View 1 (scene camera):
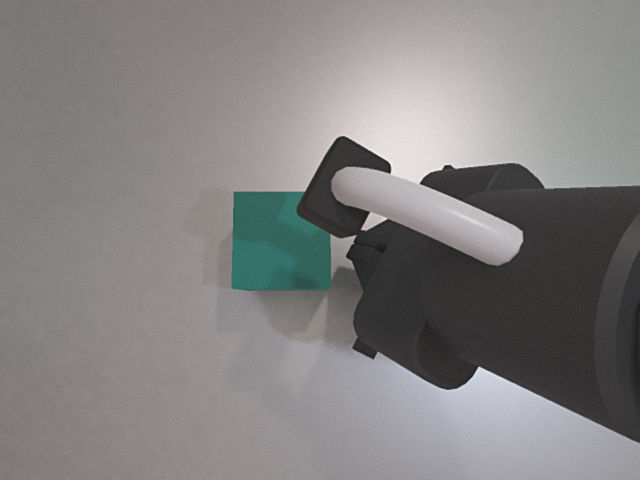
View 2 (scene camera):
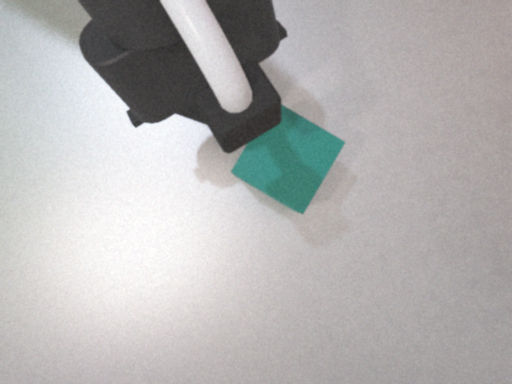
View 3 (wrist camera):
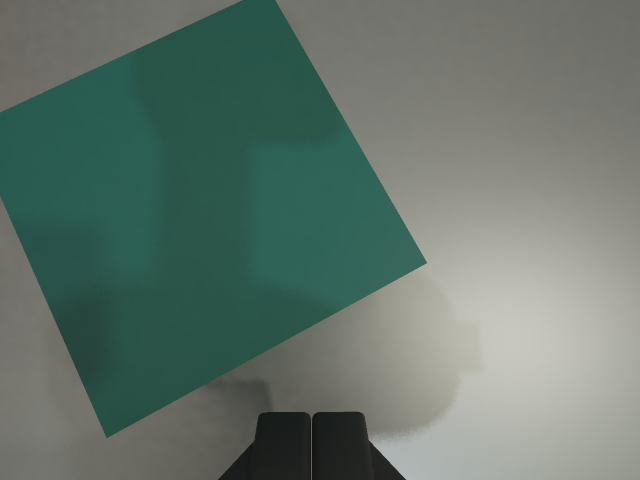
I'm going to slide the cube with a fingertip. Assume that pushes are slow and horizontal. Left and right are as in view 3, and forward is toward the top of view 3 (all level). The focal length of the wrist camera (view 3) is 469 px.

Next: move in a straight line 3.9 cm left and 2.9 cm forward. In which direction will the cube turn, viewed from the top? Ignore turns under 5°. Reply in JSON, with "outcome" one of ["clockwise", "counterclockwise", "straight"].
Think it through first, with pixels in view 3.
The push goes from (311, 451) to (120, 301).
In view 3, it goes mostly left.
The center of mass is at (225, 227). Projected to the push's height, it's at (216, 217).
The push's line passes below the center of mass.
Pushing left, below the center of mass, turns it clockwise.
Answer: {"outcome": "clockwise"}
